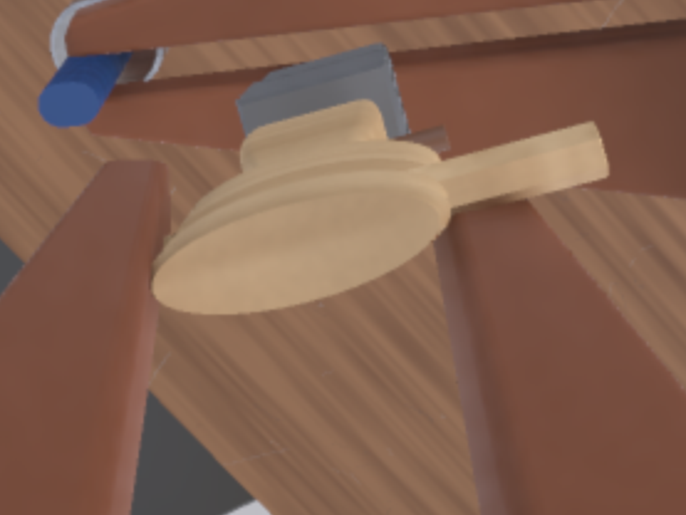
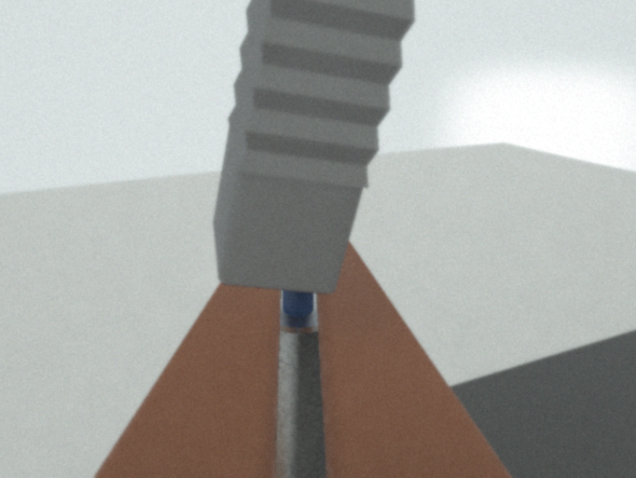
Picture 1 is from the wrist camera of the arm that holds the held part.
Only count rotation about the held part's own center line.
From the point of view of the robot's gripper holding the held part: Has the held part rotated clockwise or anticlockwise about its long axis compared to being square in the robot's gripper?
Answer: anticlockwise
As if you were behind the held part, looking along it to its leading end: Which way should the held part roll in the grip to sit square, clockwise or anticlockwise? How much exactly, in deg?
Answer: 16° clockwise
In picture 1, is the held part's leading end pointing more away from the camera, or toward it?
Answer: away
